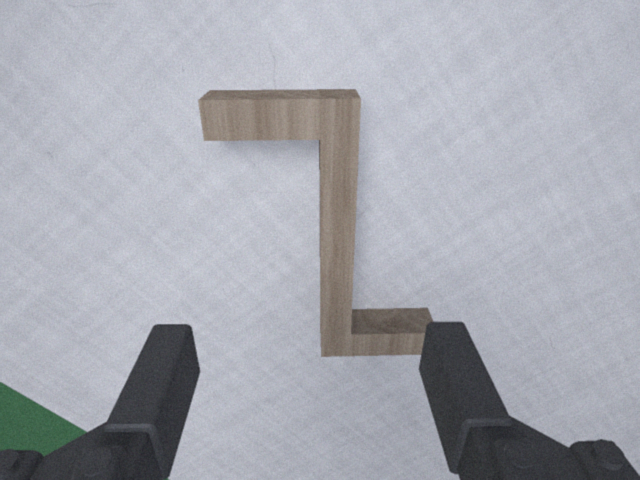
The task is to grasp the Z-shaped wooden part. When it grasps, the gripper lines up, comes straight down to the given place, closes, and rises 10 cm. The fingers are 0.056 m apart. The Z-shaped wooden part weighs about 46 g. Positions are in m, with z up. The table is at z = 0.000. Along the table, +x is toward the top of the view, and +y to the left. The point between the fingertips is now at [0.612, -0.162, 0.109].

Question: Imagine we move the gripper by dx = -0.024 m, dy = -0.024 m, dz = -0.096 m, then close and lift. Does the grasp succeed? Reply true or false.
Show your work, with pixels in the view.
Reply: Open fingertips: [302, 239] and [418, 238]
Their height above the table: 0.013 m
Way in: clear.
The fingers overlap it by 0.009 m from their tips.
Width at the pads: 0.015 m
Once gripped, the pads press on it head-on.
Weight: about 46 g
Center of mass: [336, 239], 0.002 m horizontally from the middle of where it's gripped
The pads can hold that.
Answer: true
